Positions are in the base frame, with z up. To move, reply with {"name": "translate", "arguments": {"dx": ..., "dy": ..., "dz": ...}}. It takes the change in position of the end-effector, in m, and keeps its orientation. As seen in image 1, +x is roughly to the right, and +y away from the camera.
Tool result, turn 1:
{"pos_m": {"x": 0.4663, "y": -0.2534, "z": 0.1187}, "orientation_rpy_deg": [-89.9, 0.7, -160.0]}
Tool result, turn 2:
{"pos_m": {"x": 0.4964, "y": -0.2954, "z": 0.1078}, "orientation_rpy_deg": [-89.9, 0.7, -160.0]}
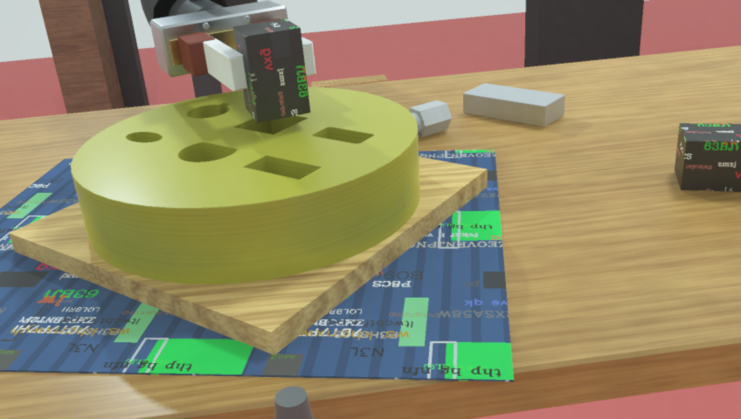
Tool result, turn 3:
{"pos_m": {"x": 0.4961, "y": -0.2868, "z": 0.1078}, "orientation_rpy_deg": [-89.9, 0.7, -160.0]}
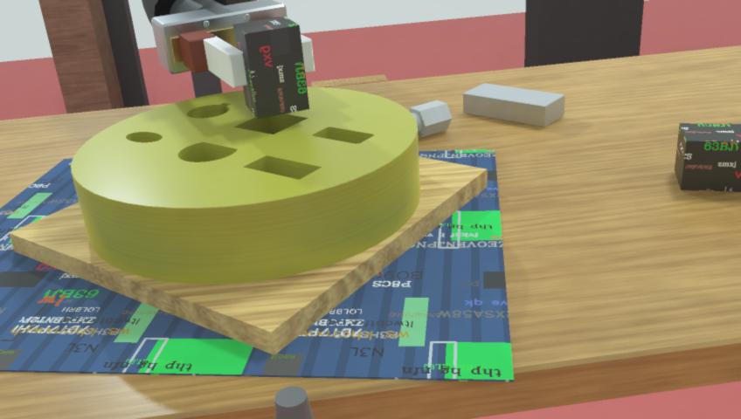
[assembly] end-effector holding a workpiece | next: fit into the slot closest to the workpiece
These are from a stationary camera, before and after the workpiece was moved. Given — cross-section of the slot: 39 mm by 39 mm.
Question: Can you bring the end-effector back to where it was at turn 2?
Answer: {"name": "translate", "arguments": {"dx": 0.0003, "dy": -0.0086, "dz": 0.0000}}
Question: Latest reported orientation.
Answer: [-89.9, 0.7, -160.0]
